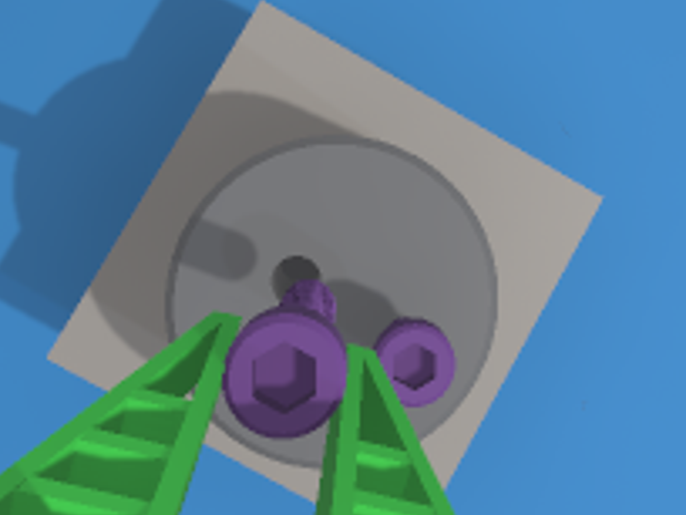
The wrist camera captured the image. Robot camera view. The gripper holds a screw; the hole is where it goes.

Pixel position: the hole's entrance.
(296, 280)

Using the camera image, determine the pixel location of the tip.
(308, 305)

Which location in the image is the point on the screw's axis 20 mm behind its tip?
(301, 328)

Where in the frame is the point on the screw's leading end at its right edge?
(335, 305)

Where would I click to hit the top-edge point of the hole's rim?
(296, 255)

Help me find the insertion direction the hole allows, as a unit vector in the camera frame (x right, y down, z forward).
[-0.12, 0.06, 0.99]

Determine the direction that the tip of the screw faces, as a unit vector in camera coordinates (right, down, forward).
[-0.10, 0.06, 0.99]

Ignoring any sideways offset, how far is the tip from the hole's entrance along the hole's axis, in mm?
Can't tell exactly when looking along the axis: probably 14 to 32 mm. A look from the side would settle it.

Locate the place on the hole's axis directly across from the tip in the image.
(290, 298)

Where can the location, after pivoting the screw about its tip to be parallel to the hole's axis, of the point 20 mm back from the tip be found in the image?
(304, 329)

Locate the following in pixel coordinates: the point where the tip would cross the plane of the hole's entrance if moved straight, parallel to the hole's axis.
(312, 286)

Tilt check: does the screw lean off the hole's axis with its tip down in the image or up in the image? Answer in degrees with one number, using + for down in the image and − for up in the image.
0

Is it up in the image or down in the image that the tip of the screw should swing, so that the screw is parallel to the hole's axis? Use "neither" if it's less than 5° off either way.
neither

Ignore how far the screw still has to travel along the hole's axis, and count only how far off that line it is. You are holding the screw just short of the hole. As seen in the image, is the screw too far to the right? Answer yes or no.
Yes

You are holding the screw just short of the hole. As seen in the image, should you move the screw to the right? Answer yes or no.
No

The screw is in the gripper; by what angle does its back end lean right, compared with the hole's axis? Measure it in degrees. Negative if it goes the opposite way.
-1
